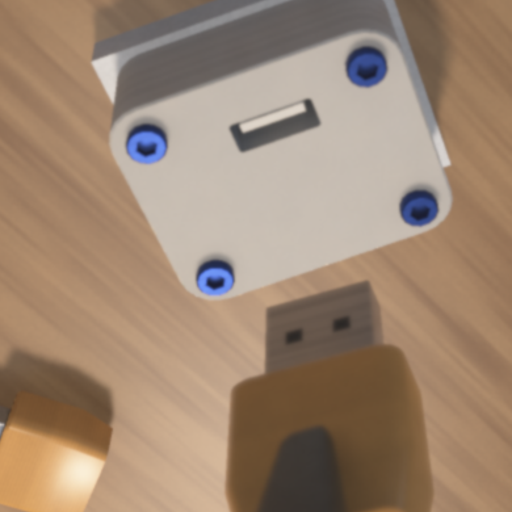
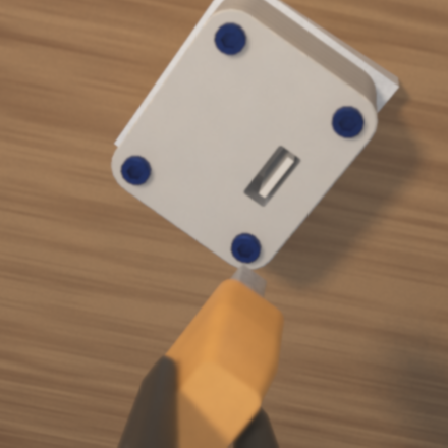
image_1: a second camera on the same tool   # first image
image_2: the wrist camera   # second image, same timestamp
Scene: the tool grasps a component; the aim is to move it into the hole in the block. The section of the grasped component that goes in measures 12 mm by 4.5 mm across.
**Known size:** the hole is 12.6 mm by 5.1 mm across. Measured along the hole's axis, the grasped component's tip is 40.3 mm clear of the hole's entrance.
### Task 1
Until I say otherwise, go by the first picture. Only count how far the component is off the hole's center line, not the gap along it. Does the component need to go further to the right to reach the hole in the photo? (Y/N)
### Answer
N

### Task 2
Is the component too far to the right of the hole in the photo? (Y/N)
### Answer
Y

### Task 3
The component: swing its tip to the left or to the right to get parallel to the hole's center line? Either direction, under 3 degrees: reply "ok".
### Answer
left

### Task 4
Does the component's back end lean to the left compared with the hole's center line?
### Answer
yes

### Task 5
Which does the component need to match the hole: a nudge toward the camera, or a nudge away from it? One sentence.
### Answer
It needs a nudge away from the camera.

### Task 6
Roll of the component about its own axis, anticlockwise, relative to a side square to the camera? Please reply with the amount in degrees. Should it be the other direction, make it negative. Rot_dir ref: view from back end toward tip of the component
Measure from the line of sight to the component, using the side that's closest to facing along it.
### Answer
17

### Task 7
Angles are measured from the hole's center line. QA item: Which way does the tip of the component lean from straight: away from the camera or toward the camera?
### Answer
The tip leans 3° toward the camera.

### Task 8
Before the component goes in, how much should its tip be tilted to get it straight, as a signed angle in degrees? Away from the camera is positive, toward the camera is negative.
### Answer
+3°

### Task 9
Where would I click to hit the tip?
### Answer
(323, 306)

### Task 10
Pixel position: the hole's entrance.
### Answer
(275, 125)

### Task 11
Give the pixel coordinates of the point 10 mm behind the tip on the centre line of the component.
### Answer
(325, 375)

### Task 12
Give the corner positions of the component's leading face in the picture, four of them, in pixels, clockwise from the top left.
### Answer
(265, 306), (368, 278), (380, 306), (279, 333)

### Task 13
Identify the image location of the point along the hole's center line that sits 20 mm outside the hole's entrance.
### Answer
(285, 208)

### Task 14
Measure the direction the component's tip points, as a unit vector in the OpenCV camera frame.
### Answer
[-0.03, -0.52, 0.85]

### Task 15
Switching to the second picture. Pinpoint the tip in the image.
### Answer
(231, 301)

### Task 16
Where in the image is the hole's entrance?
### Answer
(271, 176)

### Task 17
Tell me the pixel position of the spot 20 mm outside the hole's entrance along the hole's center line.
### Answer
(259, 224)

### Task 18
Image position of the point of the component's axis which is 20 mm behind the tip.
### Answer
(211, 376)

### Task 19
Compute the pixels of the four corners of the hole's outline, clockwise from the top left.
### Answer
(280, 144), (302, 160), (263, 207), (242, 192)

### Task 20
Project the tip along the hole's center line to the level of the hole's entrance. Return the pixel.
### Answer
(263, 188)

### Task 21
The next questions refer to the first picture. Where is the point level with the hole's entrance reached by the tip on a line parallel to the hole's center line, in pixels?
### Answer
(294, 118)

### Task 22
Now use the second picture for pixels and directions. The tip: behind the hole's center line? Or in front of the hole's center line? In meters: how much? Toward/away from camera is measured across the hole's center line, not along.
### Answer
0.0028 m behind

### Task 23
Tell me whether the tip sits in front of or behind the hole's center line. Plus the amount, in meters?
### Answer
0.0028 m behind
